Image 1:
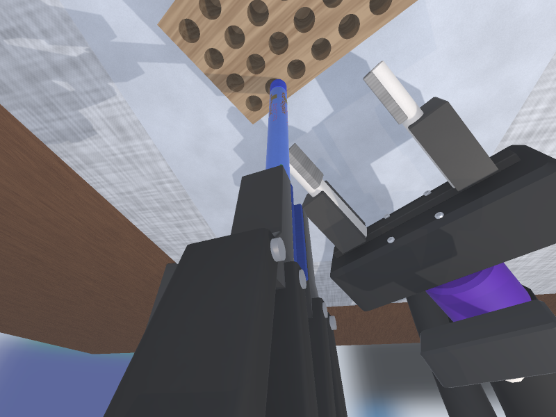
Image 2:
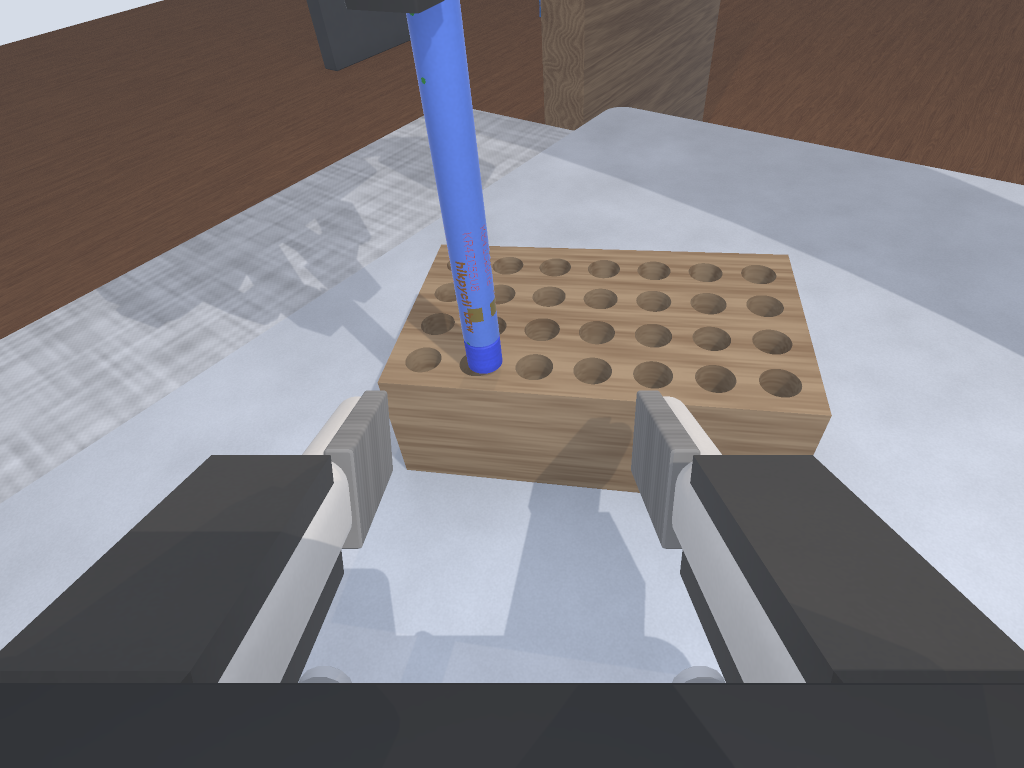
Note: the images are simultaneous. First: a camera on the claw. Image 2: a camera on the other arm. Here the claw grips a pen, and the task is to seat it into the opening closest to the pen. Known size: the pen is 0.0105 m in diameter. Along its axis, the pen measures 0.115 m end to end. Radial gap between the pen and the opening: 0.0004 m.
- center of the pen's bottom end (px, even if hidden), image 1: (278, 86)
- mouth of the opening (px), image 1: (273, 87)
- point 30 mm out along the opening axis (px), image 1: (273, 111)
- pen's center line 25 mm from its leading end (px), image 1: (278, 106)
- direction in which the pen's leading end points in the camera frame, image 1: [0.01, -0.77, 0.64]
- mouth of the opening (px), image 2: (477, 363)
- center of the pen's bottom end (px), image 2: (485, 363)
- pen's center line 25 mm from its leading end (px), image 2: (475, 297)
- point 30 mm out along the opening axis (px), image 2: (465, 282)
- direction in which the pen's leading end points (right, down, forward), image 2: [0.08, 0.70, 0.71]
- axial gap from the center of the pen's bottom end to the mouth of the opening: 1.0 mm
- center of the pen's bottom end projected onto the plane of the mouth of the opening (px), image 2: (485, 366)
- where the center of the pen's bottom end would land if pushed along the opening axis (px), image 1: (278, 86)
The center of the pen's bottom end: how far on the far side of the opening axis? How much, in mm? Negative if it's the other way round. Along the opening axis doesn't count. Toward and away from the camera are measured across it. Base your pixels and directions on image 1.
-0.9
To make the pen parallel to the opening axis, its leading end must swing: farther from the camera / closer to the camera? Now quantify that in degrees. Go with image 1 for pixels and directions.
0 deg
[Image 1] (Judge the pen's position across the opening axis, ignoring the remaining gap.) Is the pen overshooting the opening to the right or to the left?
right
